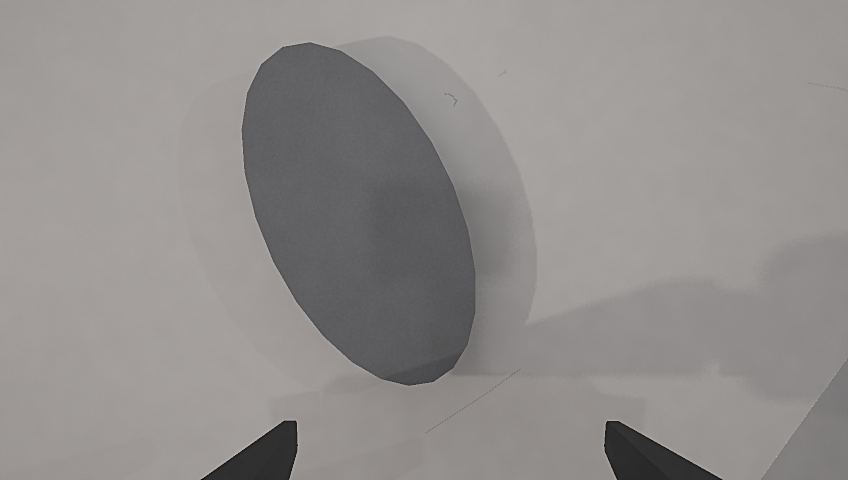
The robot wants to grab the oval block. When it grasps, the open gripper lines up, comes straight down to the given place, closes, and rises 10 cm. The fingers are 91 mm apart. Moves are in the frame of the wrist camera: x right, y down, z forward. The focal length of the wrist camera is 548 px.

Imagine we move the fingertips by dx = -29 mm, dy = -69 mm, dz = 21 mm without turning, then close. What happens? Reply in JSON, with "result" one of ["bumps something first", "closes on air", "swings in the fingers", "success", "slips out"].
{"result": "success"}

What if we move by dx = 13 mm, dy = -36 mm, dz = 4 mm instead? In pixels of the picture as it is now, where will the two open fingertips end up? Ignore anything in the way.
(344, 309) and (644, 310)

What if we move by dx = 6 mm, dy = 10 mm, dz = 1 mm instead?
(317, 466) and (623, 466)

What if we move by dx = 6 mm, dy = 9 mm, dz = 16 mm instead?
(327, 443) and (606, 443)
